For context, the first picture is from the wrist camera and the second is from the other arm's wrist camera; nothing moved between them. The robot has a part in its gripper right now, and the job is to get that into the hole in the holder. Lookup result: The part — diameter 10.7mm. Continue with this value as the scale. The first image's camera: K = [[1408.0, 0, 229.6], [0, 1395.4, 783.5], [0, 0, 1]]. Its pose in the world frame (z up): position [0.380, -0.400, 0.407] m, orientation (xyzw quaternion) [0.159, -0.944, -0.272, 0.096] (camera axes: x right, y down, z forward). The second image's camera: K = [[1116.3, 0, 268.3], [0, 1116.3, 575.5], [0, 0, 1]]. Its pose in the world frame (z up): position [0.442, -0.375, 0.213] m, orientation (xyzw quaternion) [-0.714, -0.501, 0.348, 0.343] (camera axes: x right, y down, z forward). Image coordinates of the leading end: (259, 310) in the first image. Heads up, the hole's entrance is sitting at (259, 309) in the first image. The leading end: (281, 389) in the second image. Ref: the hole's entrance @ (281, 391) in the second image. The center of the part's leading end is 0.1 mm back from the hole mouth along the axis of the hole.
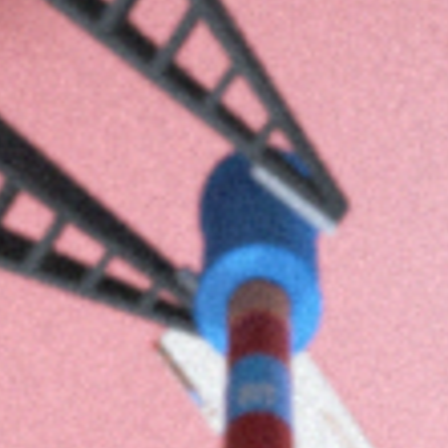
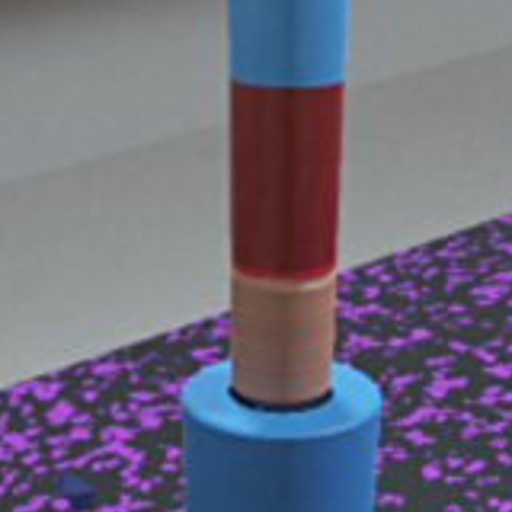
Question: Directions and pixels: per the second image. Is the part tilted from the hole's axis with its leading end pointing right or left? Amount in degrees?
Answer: 0 degrees

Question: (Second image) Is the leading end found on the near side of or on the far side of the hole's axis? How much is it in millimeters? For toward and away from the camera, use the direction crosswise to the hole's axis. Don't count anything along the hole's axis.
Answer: 0.0 mm
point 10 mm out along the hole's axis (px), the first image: (258, 333)
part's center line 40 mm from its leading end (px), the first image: (258, 415)
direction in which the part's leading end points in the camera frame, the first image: [0.02, -0.65, 0.76]
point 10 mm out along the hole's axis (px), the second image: (282, 299)
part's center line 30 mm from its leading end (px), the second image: (286, 85)
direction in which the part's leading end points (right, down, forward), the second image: [-0.01, 0.84, 0.54]
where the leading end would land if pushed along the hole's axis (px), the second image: (281, 391)
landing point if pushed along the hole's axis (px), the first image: (259, 309)
